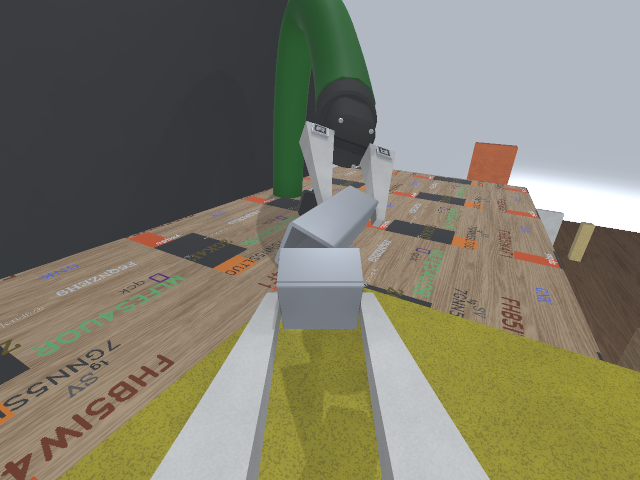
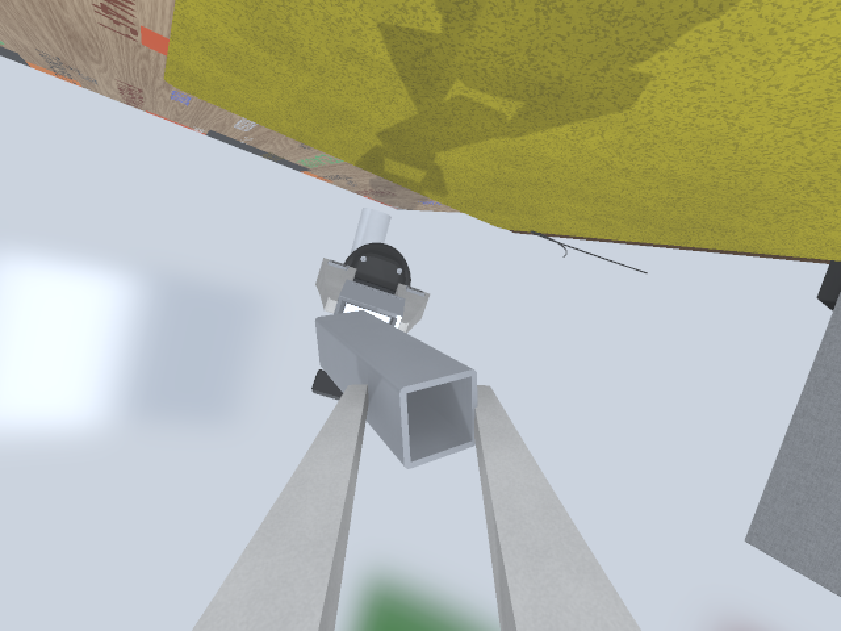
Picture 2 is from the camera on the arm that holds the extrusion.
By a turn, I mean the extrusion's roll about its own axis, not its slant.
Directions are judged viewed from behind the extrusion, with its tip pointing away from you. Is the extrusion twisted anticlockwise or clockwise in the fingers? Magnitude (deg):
4° anticlockwise
